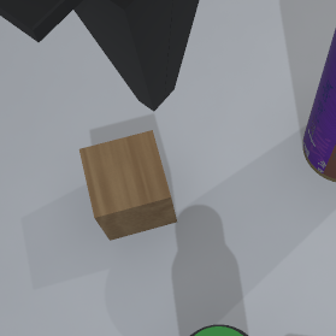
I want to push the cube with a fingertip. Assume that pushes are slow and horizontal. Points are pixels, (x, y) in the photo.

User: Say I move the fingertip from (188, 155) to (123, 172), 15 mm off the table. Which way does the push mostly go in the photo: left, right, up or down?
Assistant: left

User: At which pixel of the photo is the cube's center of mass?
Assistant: (130, 187)

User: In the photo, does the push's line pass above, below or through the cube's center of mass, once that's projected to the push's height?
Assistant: Above it

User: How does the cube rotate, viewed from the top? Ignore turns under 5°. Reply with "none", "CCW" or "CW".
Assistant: CCW
